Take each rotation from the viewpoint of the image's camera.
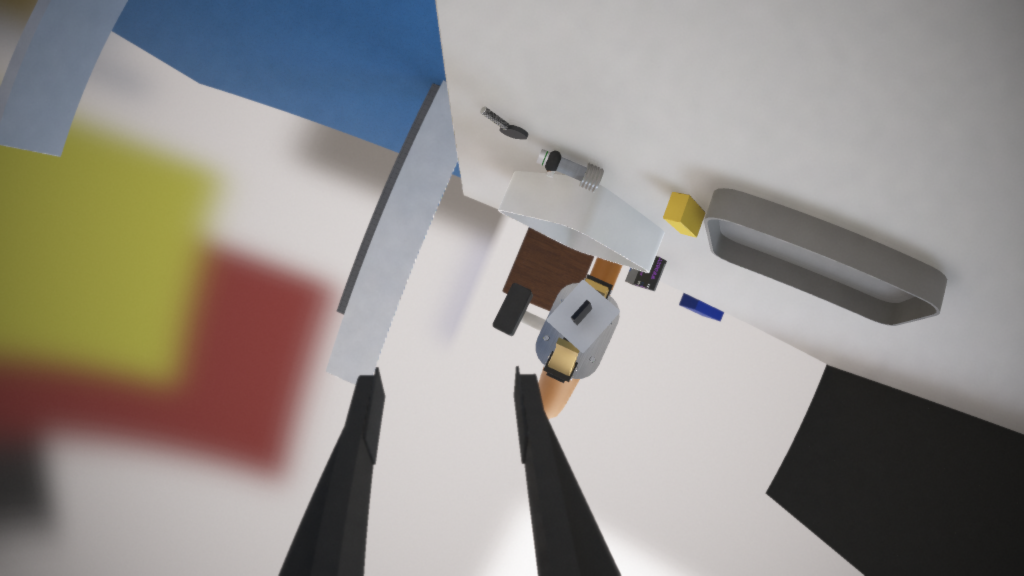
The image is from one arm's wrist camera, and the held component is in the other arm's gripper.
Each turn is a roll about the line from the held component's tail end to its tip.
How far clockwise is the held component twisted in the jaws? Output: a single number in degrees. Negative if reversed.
18
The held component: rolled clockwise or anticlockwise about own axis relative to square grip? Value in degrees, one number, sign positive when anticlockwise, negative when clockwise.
-18
